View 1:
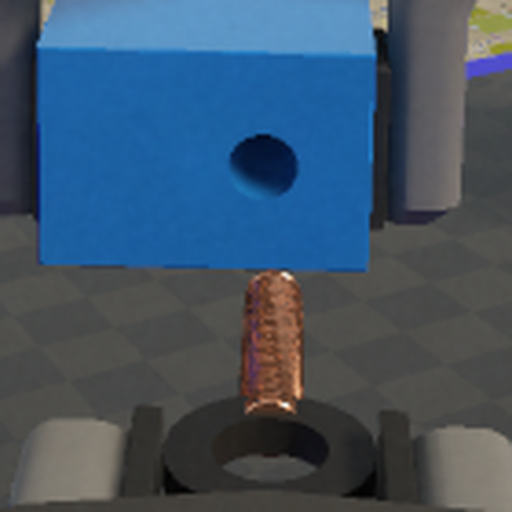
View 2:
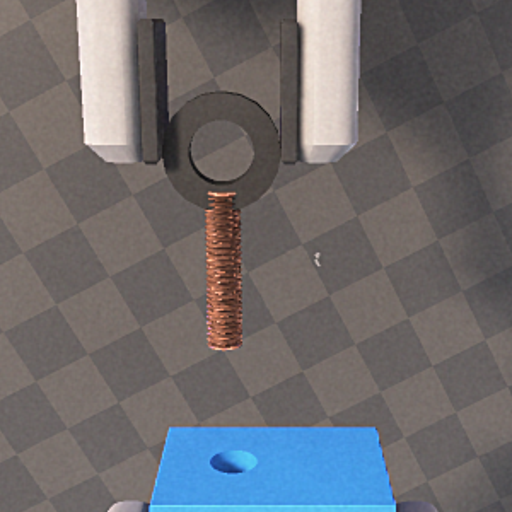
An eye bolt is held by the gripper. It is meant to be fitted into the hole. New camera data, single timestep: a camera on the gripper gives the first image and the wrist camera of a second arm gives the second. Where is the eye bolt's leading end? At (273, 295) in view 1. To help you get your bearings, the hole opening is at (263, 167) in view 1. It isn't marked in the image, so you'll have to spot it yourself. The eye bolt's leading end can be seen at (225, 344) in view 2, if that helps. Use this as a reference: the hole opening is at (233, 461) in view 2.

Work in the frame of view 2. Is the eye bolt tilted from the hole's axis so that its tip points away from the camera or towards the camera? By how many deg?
0°
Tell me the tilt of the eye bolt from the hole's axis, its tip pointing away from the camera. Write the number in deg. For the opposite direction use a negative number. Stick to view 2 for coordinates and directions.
0
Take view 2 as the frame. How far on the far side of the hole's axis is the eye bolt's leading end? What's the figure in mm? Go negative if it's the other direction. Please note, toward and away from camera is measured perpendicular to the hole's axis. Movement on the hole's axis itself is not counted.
+4.5
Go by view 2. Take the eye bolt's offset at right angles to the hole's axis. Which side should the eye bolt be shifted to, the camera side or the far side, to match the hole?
The camera side, 4.5 mm.
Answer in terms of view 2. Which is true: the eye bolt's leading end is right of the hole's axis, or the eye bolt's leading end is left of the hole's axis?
left
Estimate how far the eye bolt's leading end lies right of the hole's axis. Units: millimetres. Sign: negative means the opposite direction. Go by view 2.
-0.7
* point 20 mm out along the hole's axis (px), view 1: (258, 289)
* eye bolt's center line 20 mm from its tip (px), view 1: (270, 453)
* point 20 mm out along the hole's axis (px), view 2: (231, 287)
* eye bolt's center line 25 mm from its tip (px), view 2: (221, 117)
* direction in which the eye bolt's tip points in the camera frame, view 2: [0.00, 0.96, 0.28]
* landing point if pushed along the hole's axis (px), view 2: (226, 442)
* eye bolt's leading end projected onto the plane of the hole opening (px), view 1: (275, 222)
